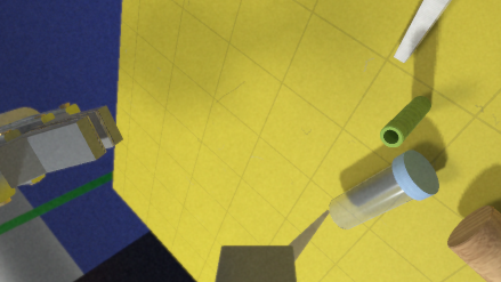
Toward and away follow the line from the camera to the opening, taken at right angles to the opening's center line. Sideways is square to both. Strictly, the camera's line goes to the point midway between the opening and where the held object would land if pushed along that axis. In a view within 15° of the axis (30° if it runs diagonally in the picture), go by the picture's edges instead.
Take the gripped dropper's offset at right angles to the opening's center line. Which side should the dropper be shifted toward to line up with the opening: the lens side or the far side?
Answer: the lens side
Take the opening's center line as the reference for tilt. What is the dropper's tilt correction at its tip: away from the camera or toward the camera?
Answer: The tip needs 10.3° away from the camera.
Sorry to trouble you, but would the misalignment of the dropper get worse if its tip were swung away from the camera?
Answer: No
